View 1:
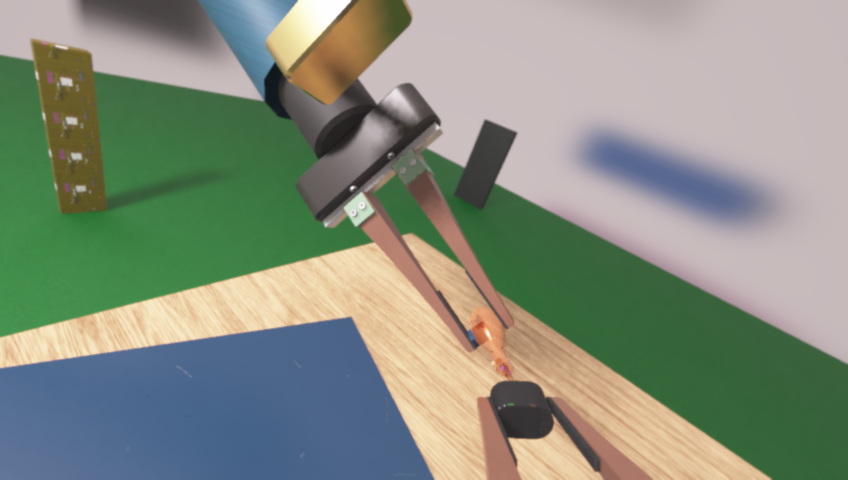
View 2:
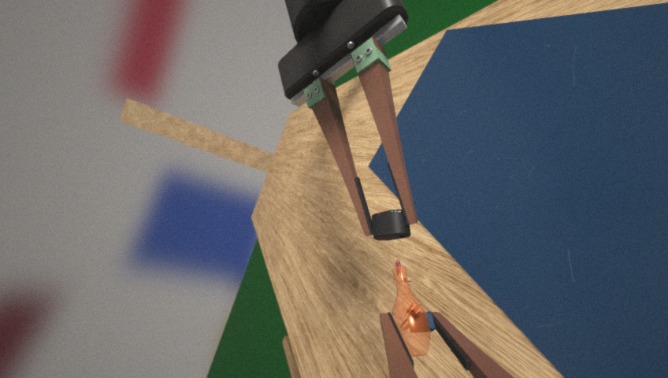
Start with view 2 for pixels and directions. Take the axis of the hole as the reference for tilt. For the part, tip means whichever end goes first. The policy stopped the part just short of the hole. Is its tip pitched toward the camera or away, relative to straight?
Its tip is pitched away from the camera.
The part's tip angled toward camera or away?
away
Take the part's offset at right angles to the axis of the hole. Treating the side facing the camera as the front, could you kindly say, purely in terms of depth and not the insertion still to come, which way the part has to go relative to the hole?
Toward the front
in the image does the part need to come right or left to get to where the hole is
right
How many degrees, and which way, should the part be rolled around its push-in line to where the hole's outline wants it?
38° counterclockwise.
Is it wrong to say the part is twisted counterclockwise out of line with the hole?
Yes
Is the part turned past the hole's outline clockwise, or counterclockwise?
clockwise
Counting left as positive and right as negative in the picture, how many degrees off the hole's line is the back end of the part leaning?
-6°
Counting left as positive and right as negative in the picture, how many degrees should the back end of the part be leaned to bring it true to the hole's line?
6°
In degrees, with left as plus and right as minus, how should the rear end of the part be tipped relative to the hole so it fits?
+6°
